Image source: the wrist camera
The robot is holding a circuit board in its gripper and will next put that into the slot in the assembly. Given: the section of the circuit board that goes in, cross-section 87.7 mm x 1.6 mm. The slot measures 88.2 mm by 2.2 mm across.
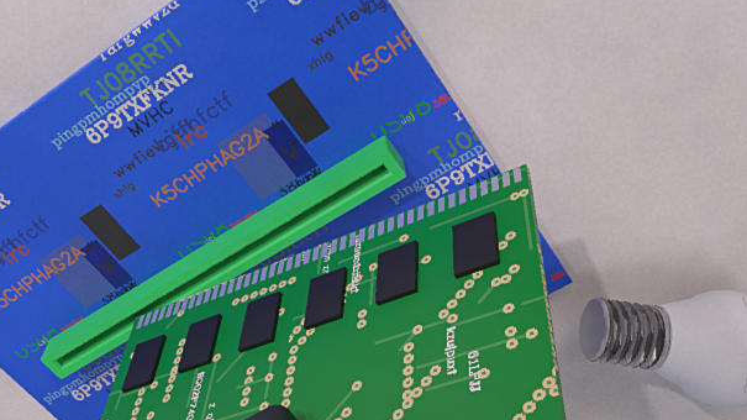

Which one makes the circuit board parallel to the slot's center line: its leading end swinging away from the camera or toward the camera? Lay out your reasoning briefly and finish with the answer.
If it were straight, the circuit board would be seen about 33° from end-on
It's seen about 44° from end-on
Its tail end leans 44 - 33 = 11° away from the camera, so its leading end points toward the camera
Answer: Away

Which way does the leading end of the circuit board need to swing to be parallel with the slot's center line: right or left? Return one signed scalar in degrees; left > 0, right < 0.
4

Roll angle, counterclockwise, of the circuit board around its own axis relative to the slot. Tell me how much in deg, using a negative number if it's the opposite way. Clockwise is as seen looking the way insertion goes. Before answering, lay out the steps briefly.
Across its leading end, its midline runs from [146, 316] to [515, 171]
Matched to the slot, that would run from [151, 321] to [510, 163]
So it's rolled about 3° clockwise
Answer: -3

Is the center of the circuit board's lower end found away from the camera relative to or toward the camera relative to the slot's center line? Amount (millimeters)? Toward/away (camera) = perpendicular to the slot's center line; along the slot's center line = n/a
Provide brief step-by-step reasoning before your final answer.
Leading end at [309, 251], slot at [210, 274]
Gap along the axis ≈ 12.0 mm
Pushed straight in, it lands at [310, 220]
Its miss has a component of 65.4 px toward the camera
Scale that way ≈ 4.06 px/mm
Offset = 65.4 / 4.06 = 16.1 mm
Answer: 16.1 mm toward

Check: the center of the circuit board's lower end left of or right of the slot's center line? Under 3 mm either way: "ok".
Right

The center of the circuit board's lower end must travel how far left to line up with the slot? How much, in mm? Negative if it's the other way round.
19.4

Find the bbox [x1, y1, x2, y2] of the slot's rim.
[60, 169, 382, 365]

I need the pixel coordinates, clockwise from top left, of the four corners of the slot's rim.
[60, 358], [376, 169], [382, 177], [66, 365]

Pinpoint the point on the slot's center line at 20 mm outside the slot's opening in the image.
[198, 333]

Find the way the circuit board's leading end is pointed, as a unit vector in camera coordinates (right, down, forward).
[0.13, -0.65, 0.75]

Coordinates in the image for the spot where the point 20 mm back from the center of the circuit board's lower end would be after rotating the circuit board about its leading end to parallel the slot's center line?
[308, 315]
